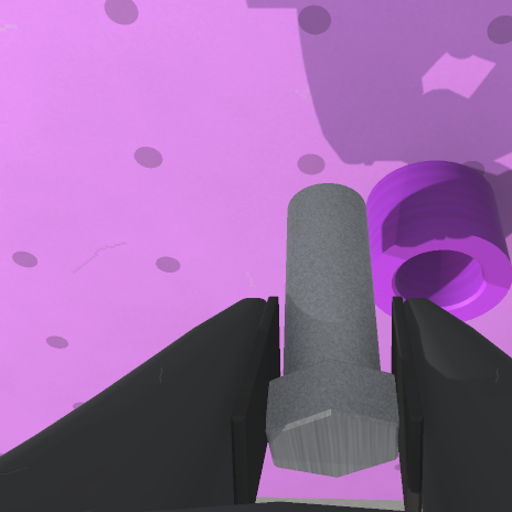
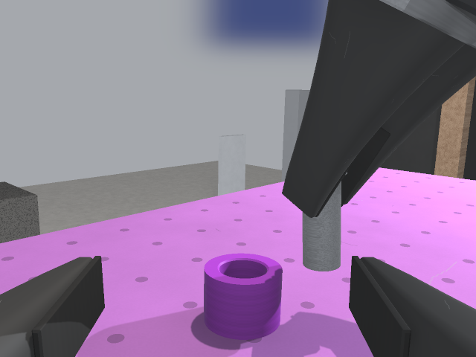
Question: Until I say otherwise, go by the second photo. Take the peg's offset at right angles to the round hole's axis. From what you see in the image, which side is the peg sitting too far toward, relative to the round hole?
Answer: The right

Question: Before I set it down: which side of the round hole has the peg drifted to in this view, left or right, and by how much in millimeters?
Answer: Right, 29.5 millimeters

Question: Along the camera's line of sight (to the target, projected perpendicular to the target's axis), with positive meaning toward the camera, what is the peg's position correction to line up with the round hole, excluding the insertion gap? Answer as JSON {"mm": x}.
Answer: {"mm": 7.5}

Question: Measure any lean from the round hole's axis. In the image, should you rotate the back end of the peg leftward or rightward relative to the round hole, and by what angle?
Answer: Rightward, 3.5°

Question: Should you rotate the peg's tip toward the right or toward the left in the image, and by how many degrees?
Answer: Toward the left, 3.5°
